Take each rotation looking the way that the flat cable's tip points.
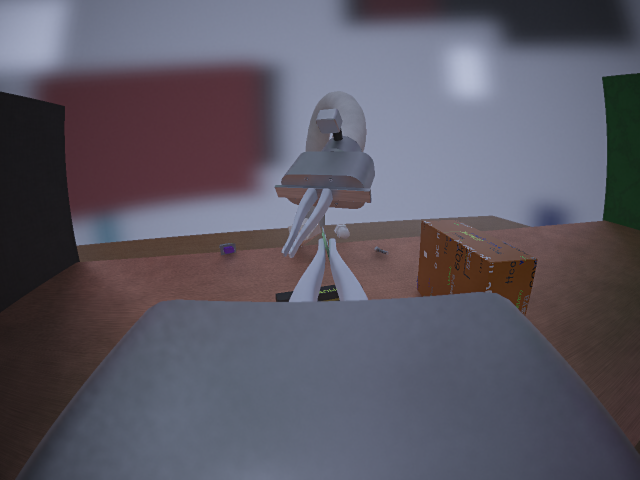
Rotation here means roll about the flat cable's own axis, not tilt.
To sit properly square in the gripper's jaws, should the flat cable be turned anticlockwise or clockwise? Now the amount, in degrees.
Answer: 14.6° clockwise
